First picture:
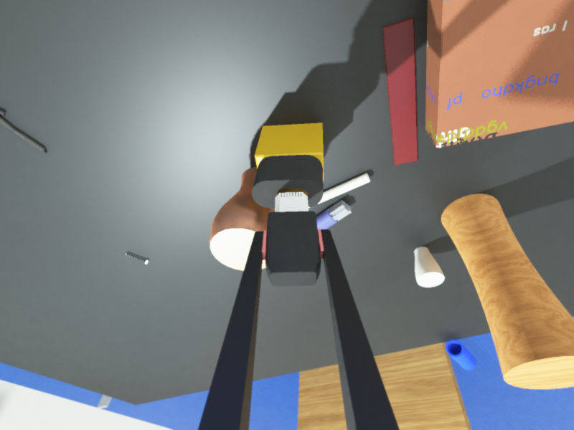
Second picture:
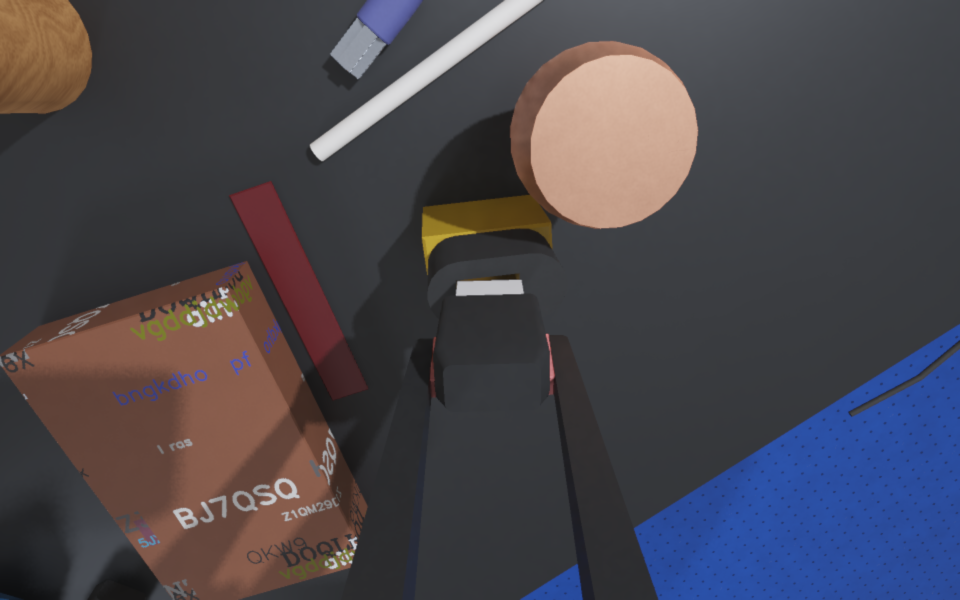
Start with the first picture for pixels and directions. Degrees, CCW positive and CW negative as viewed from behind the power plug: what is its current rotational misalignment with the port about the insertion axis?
-4°

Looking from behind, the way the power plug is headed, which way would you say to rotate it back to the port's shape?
Counterclockwise.

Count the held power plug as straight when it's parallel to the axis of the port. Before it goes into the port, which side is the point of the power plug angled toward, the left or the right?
It's angled toward the left.

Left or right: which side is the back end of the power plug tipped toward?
Right
